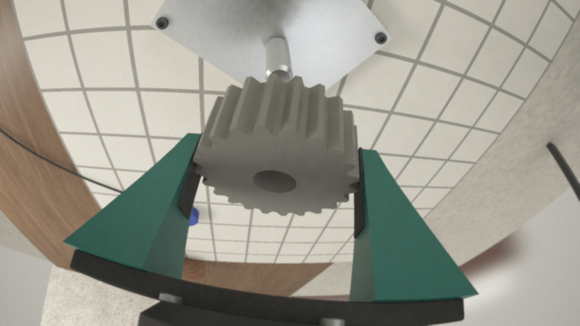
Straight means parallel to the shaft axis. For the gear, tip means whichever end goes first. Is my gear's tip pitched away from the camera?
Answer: No.
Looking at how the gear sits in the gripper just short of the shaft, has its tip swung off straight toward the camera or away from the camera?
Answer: Its tip has swung 6° toward the camera.
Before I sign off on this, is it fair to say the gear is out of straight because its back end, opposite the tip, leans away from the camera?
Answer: Yes
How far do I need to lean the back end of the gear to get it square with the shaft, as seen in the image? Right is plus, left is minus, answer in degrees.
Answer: 10°
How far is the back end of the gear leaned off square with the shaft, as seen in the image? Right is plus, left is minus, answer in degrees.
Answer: -10°
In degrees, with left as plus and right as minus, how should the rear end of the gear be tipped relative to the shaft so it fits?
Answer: -10°
